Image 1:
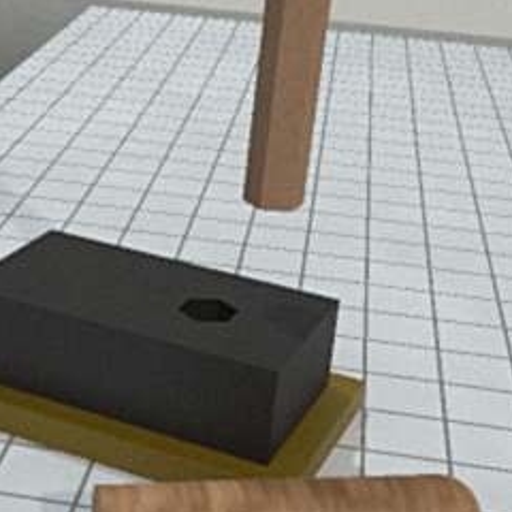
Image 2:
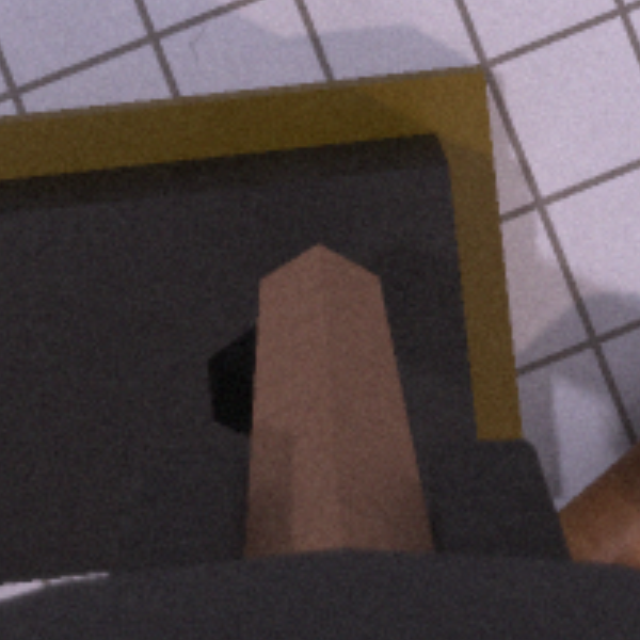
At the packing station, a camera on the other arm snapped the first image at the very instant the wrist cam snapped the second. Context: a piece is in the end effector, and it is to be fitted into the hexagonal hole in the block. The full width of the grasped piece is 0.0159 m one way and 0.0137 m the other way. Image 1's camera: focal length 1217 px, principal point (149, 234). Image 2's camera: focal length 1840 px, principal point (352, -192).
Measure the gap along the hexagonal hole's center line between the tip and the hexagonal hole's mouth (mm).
27 mm
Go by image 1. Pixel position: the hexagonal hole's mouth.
(208, 310)
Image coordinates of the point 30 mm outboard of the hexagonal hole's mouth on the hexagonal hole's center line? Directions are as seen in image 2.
(256, 464)
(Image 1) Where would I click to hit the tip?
(272, 201)
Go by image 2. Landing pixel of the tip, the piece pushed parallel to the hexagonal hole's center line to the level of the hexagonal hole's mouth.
(319, 258)
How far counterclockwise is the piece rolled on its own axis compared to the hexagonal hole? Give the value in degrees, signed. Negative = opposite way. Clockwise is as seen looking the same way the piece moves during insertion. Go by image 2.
-5
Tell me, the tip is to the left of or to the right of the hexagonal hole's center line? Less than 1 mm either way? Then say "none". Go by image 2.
right
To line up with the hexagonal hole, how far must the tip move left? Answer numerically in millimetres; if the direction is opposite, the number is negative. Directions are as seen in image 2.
7
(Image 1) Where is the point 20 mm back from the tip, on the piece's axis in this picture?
(282, 127)
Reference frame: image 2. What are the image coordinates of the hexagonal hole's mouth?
(263, 384)
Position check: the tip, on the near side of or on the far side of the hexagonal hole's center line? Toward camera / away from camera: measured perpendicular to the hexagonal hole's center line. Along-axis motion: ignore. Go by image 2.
near side
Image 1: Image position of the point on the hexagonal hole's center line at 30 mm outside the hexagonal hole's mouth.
(218, 199)
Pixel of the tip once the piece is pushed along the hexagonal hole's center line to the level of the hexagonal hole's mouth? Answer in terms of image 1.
(262, 296)
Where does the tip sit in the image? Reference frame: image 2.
(320, 312)
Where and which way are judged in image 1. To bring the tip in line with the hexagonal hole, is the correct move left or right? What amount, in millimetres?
left, 14 mm
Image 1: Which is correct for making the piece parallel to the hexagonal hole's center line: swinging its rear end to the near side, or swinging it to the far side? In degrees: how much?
0°
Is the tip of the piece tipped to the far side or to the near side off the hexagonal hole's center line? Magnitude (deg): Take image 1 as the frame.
0°
